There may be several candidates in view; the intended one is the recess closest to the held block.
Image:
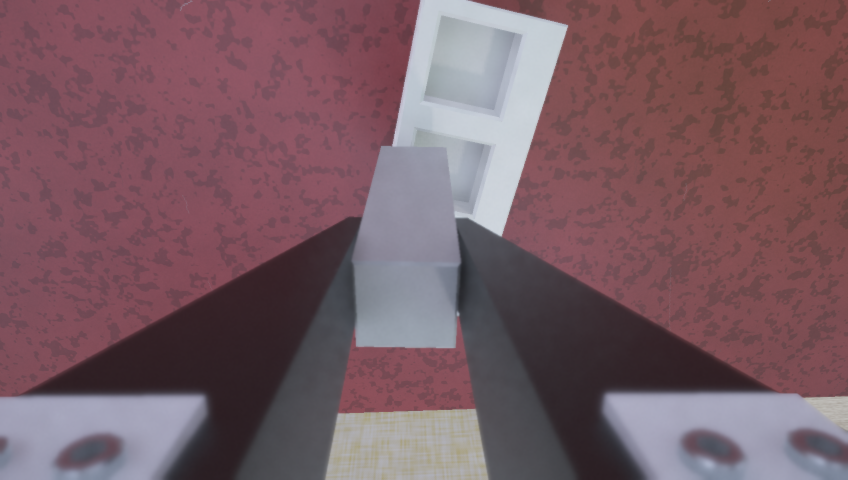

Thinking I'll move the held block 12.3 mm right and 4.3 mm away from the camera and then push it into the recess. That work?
No. Tilt the held block's rear end 2.2° right, pivoting on its leading end. Turn it 11.2° clockwise, as seen from its rear end. Then make that move, and slide it straight in.
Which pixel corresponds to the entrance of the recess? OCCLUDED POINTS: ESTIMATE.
(445, 175)
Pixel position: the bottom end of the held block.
(413, 176)
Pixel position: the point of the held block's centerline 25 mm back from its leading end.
(411, 203)
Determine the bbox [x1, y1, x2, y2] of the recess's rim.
[401, 130, 492, 215]
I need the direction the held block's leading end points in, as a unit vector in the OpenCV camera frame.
[0.00, -0.47, 0.88]
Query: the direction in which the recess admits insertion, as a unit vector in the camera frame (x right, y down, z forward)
[-0.03, -0.44, 0.90]
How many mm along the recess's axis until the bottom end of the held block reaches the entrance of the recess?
9.2 mm
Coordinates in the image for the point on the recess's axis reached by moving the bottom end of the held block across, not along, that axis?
(447, 183)
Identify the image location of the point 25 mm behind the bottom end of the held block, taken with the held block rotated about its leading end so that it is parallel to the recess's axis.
(414, 201)
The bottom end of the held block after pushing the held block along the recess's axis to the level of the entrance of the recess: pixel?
(413, 169)
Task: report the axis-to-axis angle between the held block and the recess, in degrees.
2.7
